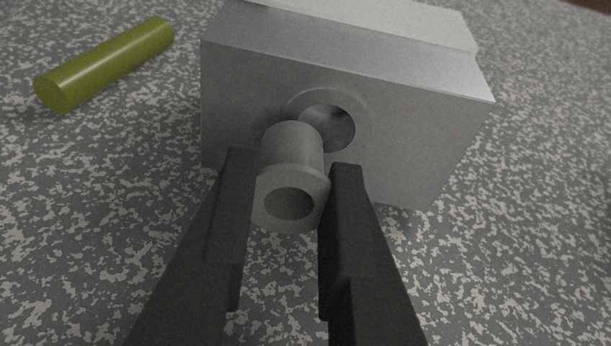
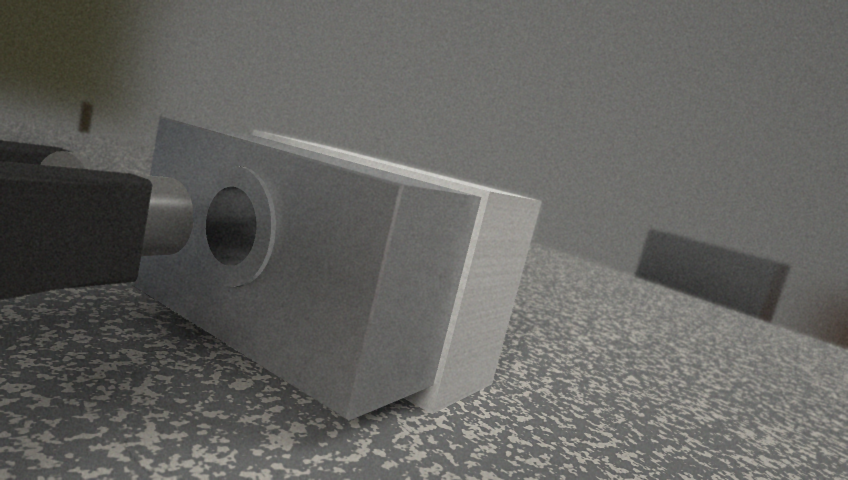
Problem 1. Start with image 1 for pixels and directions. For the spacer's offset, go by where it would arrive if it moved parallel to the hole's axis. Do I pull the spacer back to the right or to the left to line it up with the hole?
right
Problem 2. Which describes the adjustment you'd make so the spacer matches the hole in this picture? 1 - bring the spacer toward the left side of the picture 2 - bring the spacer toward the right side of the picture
2
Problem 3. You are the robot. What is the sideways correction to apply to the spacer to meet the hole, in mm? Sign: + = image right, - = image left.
+9 mm
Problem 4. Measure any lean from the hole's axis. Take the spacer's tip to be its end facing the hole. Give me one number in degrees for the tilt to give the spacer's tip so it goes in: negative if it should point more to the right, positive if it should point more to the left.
-5°
